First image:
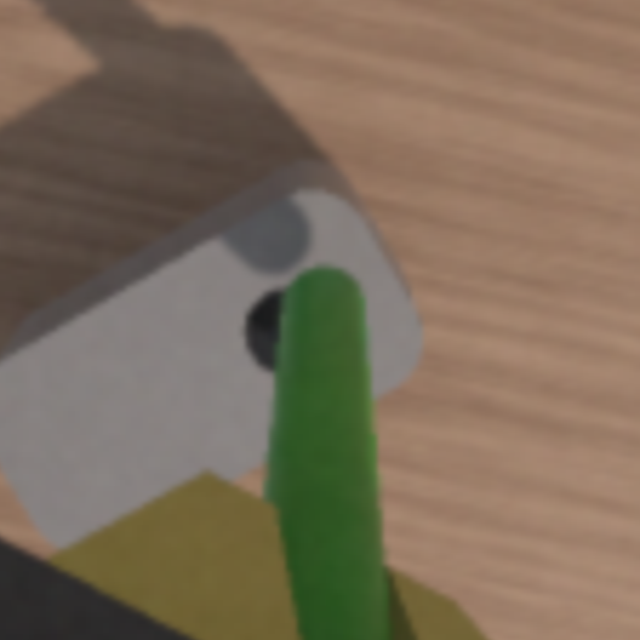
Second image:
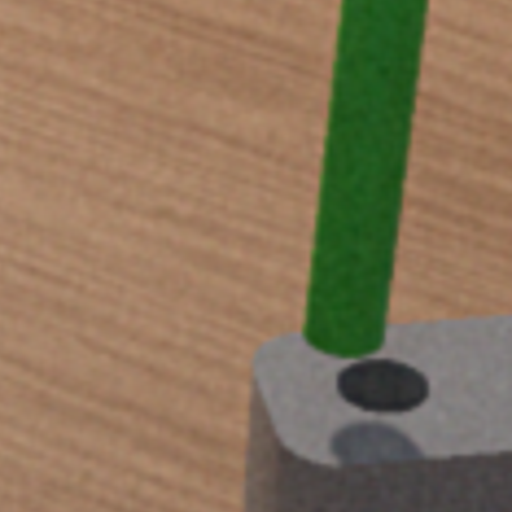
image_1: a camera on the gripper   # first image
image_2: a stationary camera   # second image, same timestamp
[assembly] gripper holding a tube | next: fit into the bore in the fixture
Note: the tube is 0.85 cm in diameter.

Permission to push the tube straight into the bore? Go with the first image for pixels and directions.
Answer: Not yet. Tilt the tube's rear end 2.7° toward the top of the picture, pivoting on its tip. Shift the tube 3.5 mm to the left and 4.8 mm toward the bottom of the picture. Then push it straight in.

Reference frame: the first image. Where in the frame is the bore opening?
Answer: [289, 332]

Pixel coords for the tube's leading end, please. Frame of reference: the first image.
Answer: [324, 306]

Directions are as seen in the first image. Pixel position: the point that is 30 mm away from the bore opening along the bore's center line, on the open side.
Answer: [289, 411]

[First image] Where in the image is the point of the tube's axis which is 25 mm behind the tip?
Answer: [323, 382]

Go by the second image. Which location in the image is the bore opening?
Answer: [382, 386]

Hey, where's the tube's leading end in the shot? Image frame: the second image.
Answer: [343, 335]

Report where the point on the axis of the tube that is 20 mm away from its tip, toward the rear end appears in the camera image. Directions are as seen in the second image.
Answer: [364, 166]

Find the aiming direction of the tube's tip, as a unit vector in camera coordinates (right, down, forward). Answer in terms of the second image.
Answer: [-0.09, 0.86, 0.51]

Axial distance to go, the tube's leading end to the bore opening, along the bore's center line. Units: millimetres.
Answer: 8.5 mm

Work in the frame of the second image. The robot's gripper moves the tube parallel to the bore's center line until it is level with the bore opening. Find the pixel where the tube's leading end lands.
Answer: [337, 403]

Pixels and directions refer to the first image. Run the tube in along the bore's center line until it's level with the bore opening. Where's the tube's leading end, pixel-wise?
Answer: [322, 288]
